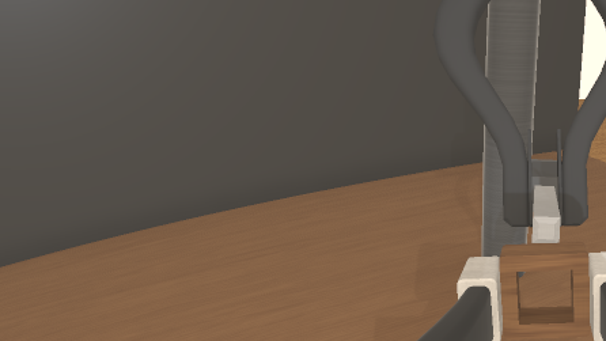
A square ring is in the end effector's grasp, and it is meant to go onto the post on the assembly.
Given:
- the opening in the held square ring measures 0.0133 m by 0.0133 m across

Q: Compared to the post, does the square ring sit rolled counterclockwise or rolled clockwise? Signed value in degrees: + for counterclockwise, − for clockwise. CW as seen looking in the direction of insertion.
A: 4.6

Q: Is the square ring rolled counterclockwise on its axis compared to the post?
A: yes

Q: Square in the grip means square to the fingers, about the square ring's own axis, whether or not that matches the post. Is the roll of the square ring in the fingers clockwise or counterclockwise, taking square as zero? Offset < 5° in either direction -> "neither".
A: neither

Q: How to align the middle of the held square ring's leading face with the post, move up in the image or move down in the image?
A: up

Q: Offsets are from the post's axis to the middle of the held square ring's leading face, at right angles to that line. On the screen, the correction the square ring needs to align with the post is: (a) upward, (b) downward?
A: (a) upward
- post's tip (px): (546,231)
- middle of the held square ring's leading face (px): (544,282)
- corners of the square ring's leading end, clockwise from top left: (501,244), (585,241), (586,319), (506,322)
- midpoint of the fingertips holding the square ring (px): (545,285)
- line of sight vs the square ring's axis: 17.5°

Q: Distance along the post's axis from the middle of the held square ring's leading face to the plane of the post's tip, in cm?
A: Hard to tell when looking along the axis: about 0.00 to 1.40 cm. A look from the side would settle it.
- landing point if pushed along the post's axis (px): (544,271)
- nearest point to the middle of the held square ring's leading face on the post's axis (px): (546,240)
